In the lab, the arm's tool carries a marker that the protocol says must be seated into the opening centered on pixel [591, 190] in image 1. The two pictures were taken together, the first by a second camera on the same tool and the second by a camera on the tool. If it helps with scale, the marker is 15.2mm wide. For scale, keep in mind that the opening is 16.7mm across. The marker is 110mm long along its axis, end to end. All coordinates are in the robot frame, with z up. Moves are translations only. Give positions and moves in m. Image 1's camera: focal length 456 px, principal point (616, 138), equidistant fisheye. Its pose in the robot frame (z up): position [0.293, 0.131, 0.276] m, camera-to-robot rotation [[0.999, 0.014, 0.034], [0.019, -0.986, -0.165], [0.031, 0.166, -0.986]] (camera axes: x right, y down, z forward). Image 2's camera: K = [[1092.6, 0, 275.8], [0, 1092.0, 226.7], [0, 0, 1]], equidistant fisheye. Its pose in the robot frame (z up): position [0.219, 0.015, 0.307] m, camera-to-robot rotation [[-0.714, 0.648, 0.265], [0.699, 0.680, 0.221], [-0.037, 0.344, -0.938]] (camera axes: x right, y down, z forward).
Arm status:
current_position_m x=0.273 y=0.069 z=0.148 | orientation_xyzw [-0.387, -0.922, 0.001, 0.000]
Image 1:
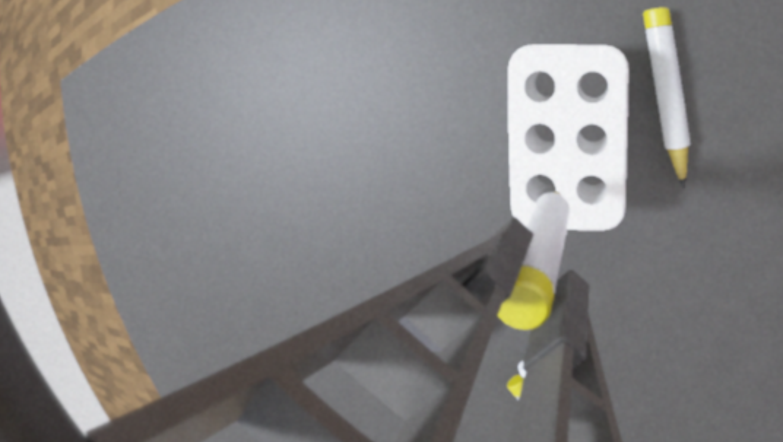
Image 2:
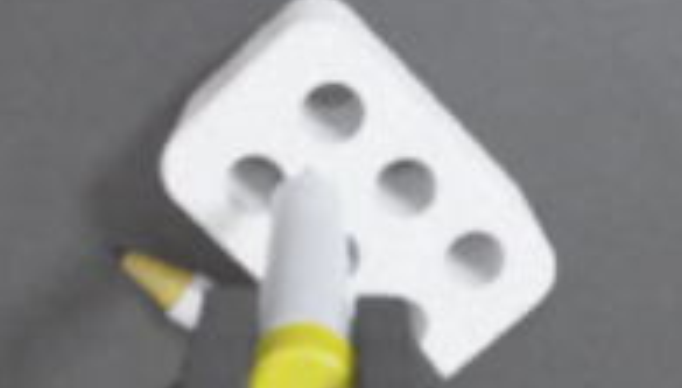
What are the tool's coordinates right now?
x=0.273 y=0.069 z=0.148

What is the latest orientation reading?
[-0.387, -0.922, 0.001, 0.000]
